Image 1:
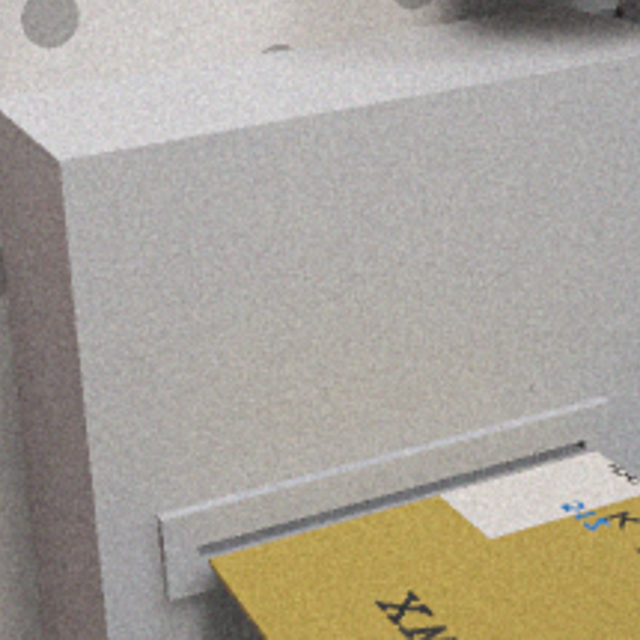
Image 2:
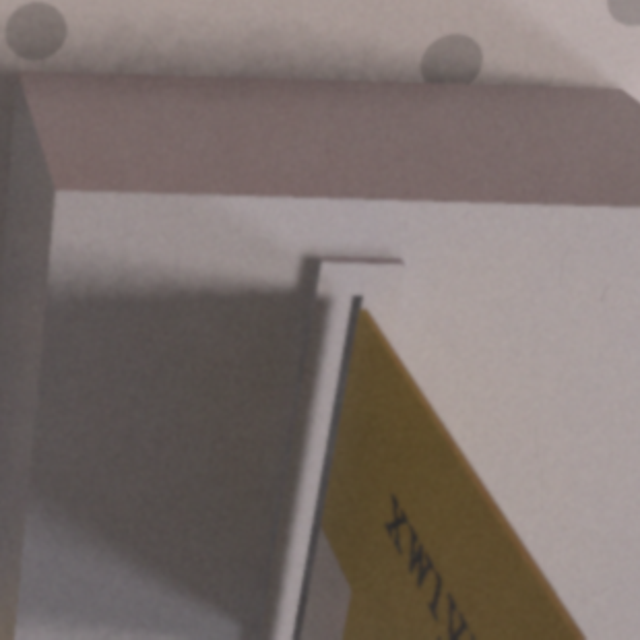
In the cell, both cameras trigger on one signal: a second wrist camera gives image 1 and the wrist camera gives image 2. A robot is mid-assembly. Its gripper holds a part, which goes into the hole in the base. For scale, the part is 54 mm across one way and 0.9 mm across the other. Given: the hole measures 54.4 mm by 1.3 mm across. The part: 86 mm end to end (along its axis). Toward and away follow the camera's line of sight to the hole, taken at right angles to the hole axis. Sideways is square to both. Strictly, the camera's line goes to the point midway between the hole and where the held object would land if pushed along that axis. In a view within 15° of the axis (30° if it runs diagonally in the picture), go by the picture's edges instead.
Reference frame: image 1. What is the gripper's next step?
It's lined up and straight, so slide it straight in.

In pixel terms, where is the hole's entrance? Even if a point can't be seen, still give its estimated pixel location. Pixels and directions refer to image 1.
(400,496)

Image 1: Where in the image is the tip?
(410,505)

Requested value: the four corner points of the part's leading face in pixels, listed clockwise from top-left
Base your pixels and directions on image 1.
(219,555), (586,453), (586,460), (219,562)

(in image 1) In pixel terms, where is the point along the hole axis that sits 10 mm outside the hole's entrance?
(442,534)

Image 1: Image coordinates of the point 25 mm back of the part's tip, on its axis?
(529,613)

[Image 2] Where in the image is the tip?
(328,499)

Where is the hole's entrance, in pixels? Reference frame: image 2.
(324,486)

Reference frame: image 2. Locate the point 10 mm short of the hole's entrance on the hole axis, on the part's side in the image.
(351,540)

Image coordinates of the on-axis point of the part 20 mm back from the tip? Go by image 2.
(387,617)

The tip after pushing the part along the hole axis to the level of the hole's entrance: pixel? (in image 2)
(322,487)

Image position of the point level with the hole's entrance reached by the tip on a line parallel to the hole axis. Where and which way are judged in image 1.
(401,497)
